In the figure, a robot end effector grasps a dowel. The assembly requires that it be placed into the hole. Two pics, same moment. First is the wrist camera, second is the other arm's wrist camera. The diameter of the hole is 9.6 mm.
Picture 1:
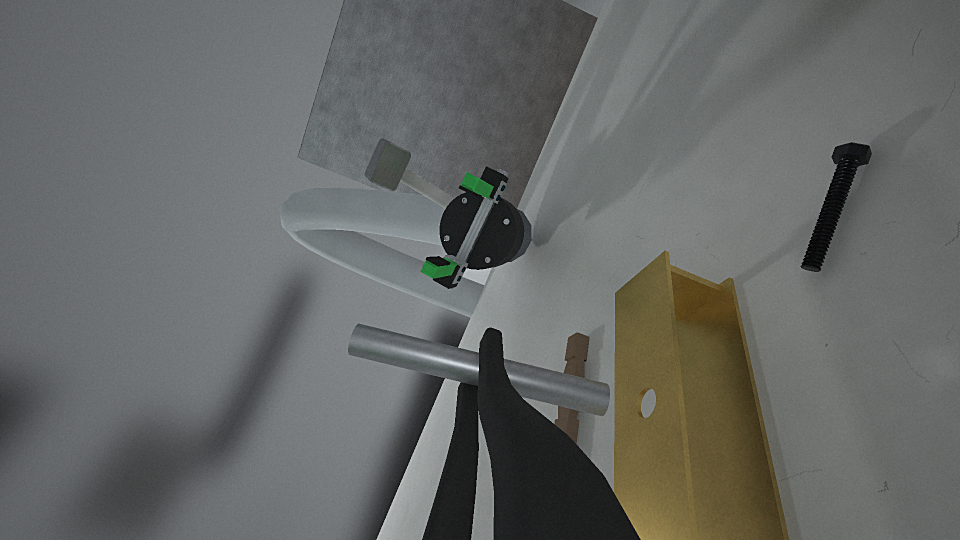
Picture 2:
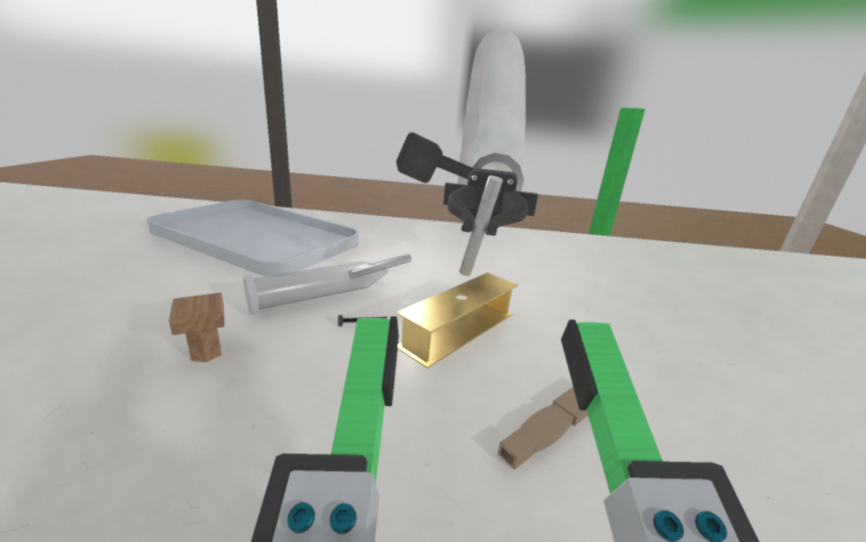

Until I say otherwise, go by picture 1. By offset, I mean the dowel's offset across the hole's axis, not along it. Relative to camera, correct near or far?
Far

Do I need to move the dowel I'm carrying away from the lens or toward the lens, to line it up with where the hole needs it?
I need to move it away from the lens.

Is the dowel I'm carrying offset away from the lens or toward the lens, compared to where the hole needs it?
It's offset toward the lens.

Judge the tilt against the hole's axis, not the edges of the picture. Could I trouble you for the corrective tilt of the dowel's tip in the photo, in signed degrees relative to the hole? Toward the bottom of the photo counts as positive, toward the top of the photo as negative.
+6°

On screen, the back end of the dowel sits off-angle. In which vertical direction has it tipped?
Down

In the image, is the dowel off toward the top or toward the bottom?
Bottom

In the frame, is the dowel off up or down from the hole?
down

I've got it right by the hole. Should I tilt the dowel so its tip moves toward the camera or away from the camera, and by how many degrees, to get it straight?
Tip away from the camera, 10°
